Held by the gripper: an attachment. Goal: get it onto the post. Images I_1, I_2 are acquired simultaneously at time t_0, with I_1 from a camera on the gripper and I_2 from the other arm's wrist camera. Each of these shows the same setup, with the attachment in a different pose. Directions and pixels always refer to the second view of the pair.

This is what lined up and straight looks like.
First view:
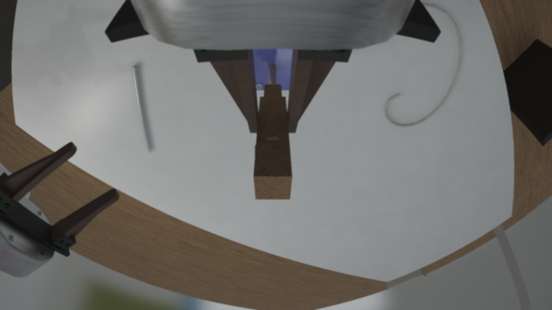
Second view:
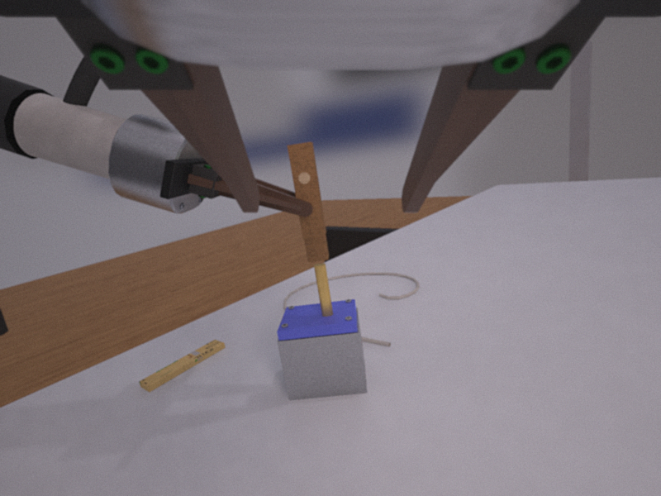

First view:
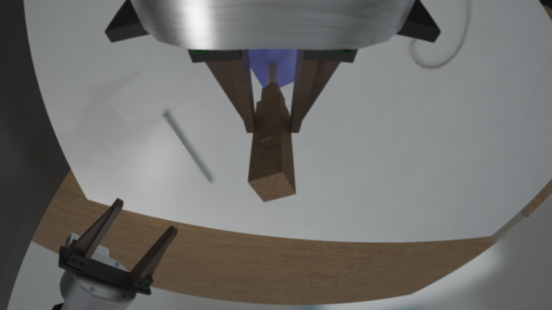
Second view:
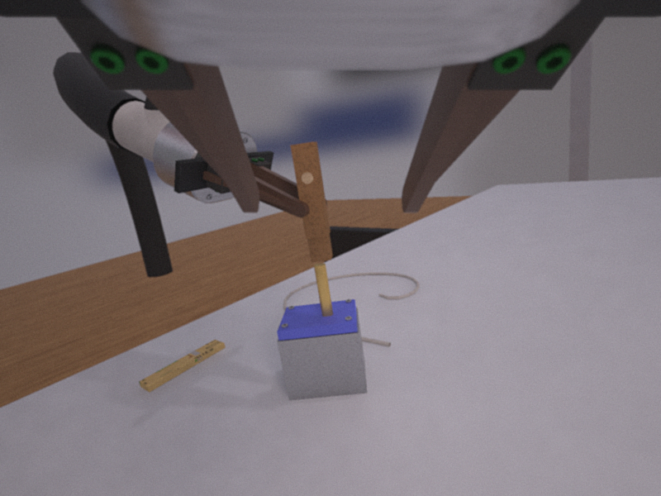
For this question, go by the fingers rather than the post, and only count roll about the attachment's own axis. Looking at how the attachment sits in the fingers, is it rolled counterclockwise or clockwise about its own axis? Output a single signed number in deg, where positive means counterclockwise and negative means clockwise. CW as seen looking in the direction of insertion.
+24
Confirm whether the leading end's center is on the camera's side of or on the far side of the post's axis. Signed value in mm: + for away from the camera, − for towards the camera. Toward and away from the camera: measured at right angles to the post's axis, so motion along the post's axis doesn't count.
-0.9
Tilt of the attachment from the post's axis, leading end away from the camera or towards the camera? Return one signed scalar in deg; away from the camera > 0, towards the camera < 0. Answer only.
0
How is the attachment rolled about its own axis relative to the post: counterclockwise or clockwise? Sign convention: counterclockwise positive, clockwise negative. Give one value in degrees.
-3
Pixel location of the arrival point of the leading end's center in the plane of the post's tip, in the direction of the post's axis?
(323, 264)

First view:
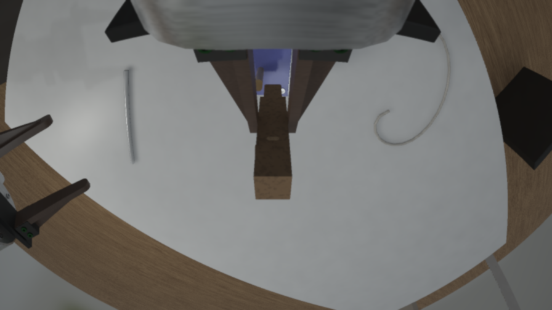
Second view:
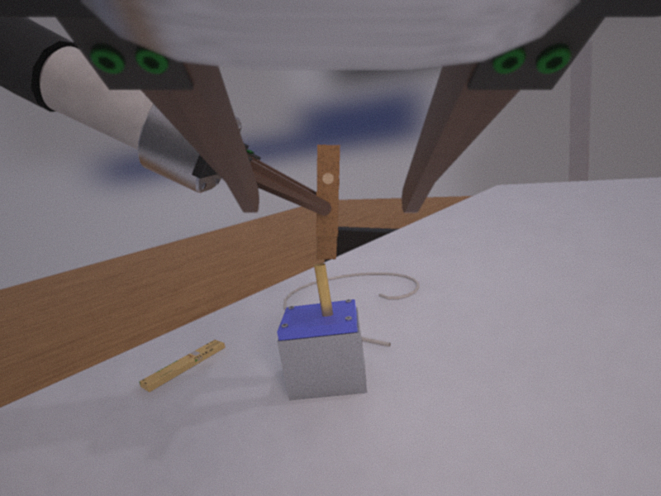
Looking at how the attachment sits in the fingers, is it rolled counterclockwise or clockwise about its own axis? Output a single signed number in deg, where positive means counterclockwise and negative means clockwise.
0
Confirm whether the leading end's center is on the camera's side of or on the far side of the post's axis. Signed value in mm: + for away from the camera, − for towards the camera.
+10.0
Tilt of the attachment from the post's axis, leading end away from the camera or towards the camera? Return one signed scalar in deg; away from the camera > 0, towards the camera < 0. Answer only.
+1
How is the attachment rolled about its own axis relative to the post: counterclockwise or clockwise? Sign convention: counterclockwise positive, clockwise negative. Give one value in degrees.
+3
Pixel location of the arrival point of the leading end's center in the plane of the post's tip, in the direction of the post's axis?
(326, 259)

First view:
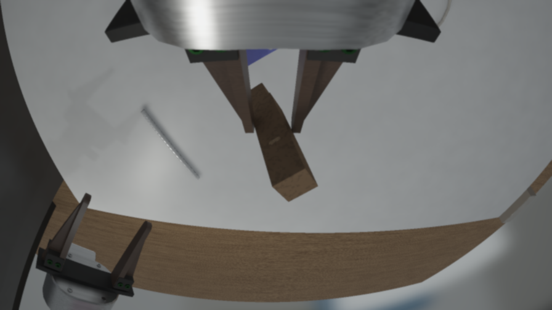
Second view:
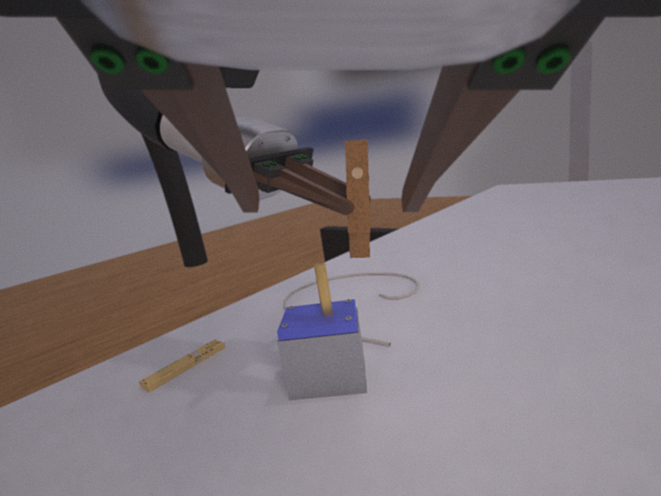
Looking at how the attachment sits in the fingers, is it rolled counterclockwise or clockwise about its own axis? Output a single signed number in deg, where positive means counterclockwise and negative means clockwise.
+30
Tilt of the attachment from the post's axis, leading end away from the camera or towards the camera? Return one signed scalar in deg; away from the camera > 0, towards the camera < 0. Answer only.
-9
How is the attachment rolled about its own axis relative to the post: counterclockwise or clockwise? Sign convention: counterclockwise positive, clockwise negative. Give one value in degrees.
-1
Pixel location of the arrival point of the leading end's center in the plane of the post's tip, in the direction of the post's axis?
(360, 259)
